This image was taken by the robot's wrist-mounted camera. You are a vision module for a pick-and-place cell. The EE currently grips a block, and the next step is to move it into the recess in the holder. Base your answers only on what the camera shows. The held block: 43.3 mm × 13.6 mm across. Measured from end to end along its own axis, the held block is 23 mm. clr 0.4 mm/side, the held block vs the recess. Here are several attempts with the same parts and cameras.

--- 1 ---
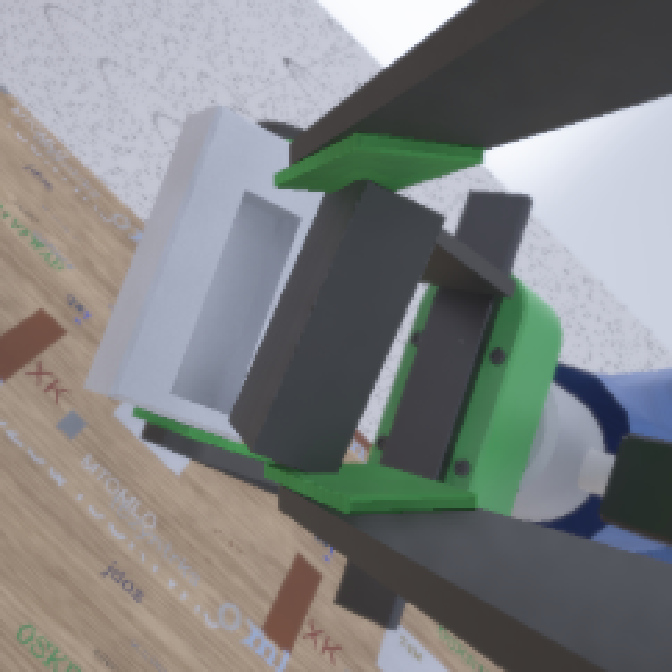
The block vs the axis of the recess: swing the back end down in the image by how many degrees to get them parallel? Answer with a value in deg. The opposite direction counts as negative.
-4
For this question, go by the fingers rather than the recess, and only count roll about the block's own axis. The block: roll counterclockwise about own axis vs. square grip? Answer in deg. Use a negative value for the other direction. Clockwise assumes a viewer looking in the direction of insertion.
-20
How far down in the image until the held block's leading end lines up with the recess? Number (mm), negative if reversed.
-2.0
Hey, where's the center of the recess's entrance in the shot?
(238, 302)
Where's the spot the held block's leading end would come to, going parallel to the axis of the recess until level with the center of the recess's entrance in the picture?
(232, 311)

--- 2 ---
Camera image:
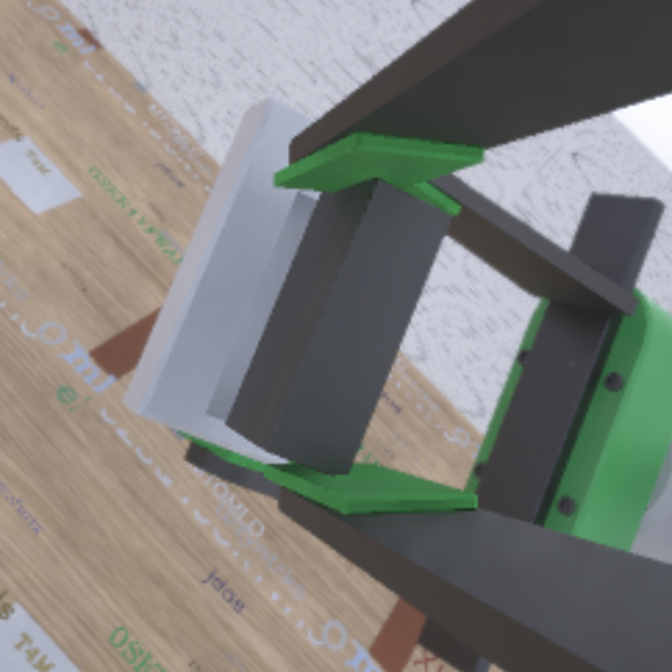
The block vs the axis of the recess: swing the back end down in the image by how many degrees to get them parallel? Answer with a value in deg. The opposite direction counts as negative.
0
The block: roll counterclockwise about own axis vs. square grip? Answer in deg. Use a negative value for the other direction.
-20
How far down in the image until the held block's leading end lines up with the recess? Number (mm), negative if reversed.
-0.1
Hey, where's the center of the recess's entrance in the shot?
(286, 316)
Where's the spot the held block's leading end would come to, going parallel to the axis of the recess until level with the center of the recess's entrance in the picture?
(285, 317)

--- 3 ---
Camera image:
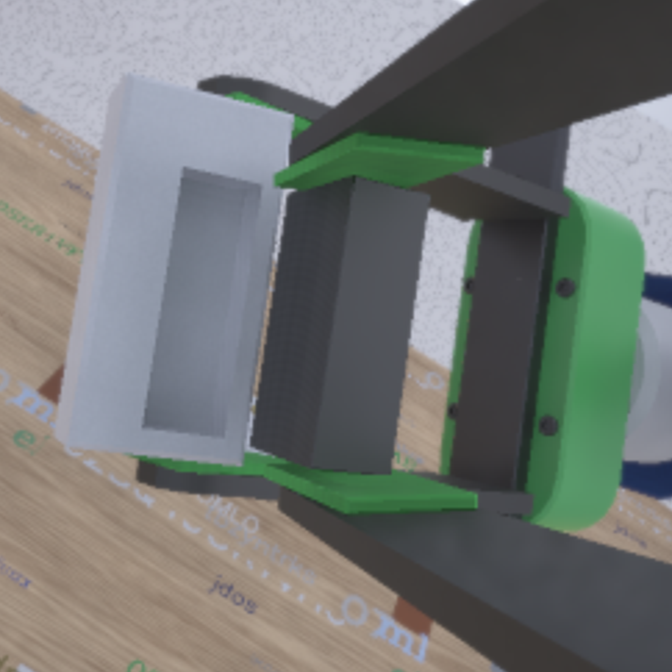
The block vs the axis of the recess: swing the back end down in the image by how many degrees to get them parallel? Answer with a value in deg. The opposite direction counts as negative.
-1
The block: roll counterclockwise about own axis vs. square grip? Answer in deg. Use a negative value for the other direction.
-7
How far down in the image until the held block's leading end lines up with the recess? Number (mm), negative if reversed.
-4.5
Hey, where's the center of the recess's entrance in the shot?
(203, 303)
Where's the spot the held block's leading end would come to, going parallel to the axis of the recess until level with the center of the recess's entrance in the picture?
(296, 325)

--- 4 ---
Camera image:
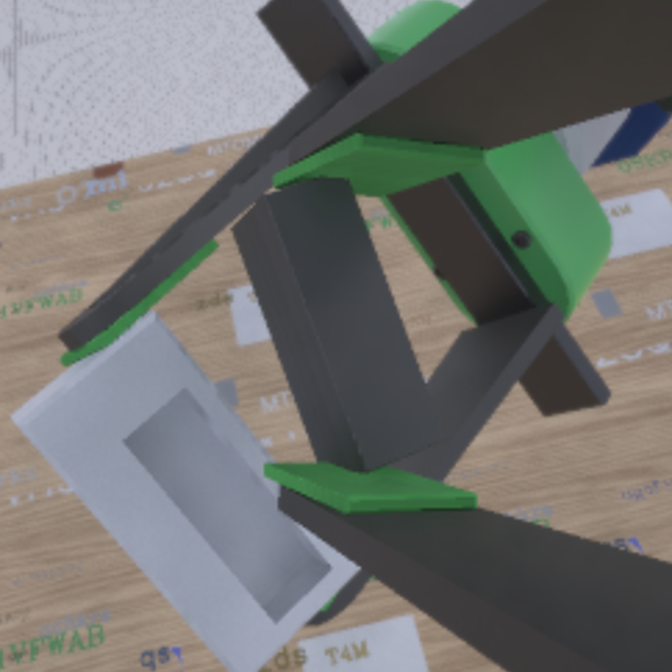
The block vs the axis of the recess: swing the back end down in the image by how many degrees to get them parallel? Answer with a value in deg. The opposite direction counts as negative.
4
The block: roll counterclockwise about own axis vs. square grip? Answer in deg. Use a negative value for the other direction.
21
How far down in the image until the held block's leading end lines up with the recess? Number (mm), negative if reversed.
32.5
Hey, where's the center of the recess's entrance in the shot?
(231, 507)
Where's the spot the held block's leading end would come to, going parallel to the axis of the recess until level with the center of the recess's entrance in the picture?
(288, 334)

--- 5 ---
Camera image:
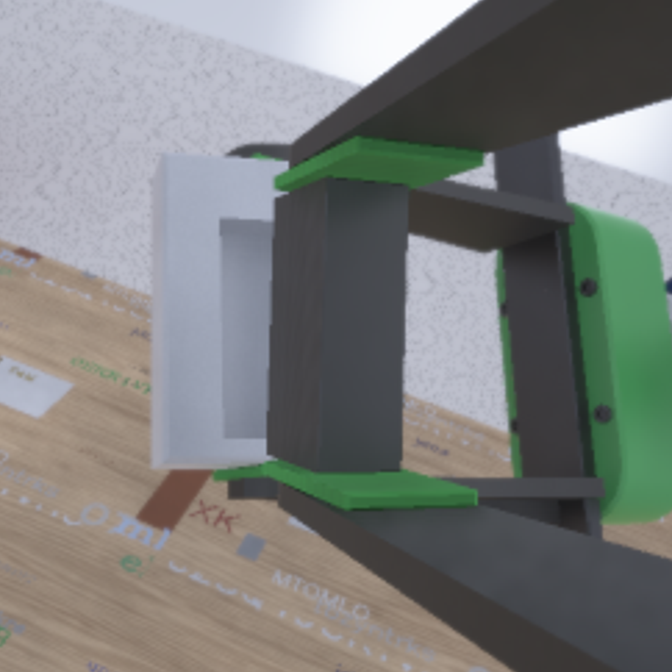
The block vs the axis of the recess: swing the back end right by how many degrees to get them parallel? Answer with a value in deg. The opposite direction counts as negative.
-5
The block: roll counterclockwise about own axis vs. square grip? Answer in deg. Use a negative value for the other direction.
0
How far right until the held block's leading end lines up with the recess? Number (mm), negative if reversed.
-3.0
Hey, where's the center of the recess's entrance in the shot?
(257, 325)
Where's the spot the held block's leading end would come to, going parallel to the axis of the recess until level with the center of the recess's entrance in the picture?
(271, 353)

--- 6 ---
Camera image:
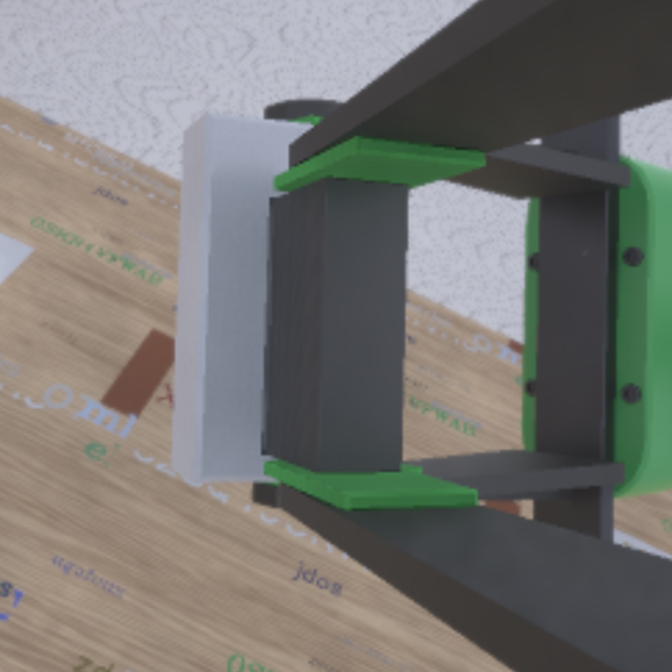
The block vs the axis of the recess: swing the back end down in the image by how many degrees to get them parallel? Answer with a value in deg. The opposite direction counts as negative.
0
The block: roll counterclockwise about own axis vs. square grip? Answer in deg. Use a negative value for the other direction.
0
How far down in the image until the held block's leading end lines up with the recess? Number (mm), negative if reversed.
0.0
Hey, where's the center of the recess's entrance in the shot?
(304, 327)
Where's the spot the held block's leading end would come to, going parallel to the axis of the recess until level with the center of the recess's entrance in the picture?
(304, 327)

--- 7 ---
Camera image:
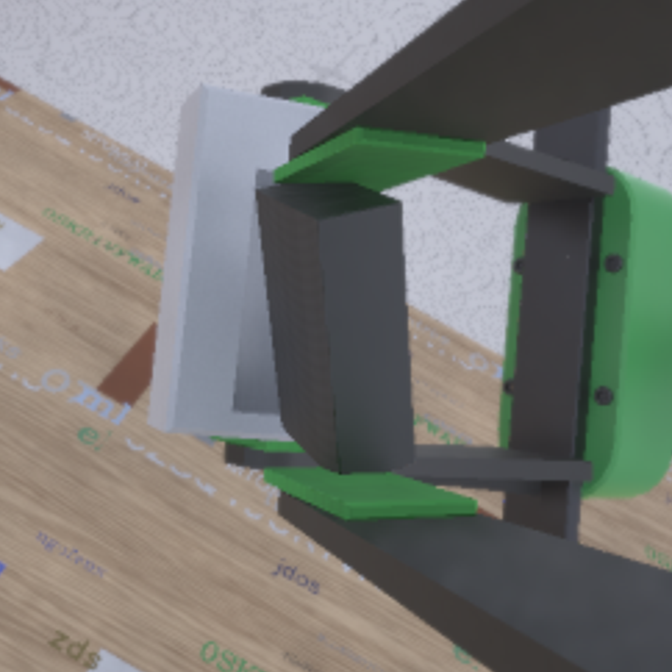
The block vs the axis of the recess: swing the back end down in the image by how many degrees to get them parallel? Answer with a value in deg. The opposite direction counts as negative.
-19
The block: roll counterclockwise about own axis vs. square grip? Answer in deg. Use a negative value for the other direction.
17
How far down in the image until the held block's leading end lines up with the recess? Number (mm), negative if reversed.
-2.3
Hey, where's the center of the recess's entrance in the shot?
(282, 294)
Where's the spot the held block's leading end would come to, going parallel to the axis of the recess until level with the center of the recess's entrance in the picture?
(285, 306)

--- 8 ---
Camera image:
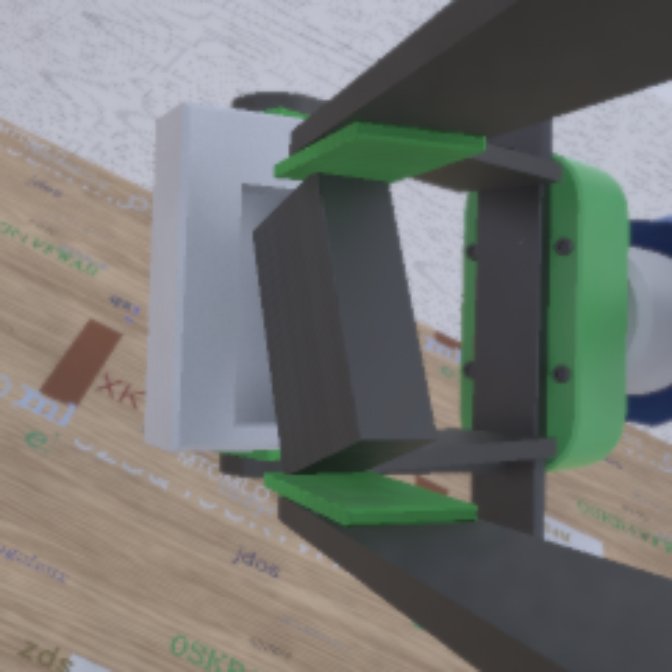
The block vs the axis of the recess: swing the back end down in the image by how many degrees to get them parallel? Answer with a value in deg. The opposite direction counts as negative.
20
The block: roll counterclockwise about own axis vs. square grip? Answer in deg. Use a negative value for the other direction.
-1
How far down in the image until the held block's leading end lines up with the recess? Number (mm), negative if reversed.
-8.0
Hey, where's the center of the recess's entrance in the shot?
(274, 306)
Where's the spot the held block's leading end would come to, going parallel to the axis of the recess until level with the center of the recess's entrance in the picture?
(270, 349)
